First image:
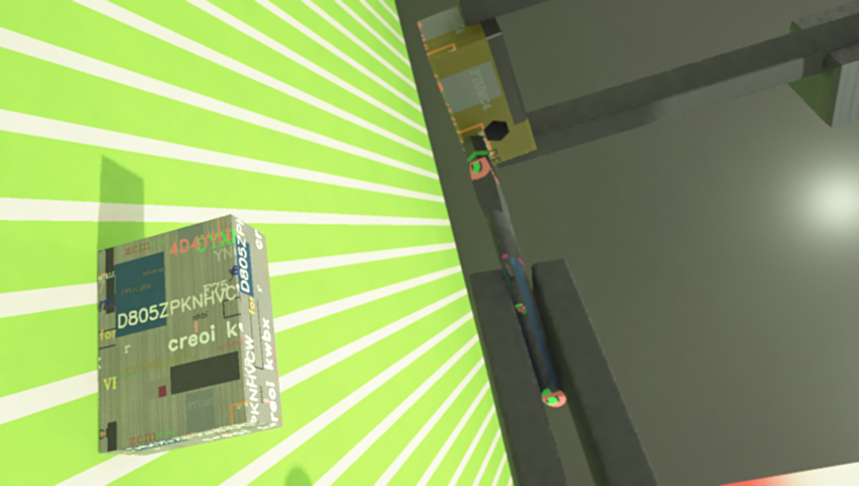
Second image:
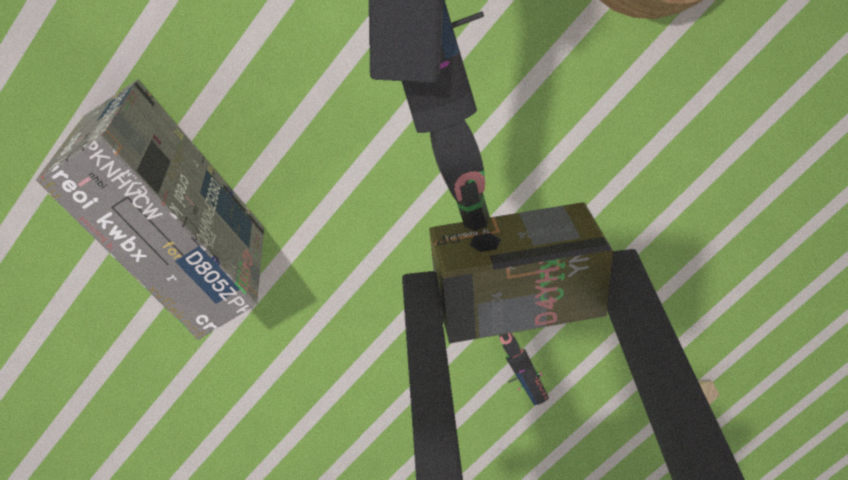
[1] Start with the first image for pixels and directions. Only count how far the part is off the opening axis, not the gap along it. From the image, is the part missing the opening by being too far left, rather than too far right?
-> Yes
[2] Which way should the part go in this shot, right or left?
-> It should go right.
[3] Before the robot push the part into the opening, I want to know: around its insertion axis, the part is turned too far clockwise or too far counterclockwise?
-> Too far counterclockwise
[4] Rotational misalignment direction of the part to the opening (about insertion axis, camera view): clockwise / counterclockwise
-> counterclockwise
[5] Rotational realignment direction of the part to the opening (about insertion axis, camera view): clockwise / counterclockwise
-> clockwise
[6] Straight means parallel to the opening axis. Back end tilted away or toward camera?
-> away
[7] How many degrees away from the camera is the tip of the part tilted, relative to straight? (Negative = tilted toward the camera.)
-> -10.9°
